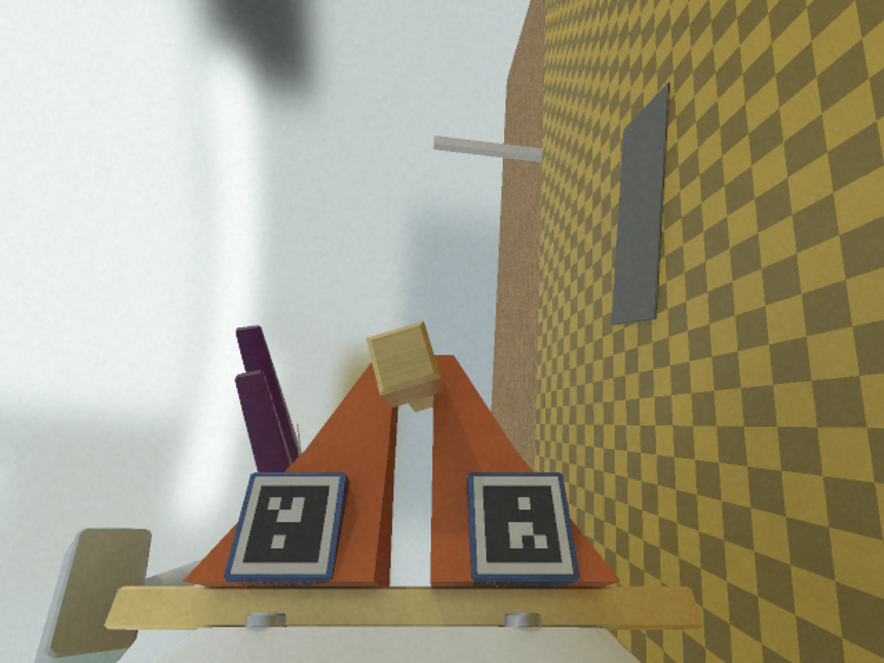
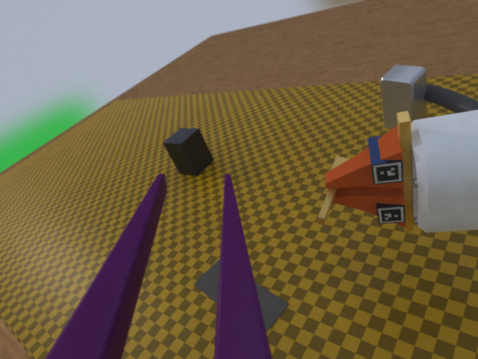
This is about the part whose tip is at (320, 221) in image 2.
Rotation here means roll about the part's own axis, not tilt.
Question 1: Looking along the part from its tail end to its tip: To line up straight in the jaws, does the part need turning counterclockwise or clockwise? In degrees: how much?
16.6° clockwise
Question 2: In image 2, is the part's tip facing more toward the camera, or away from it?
Toward
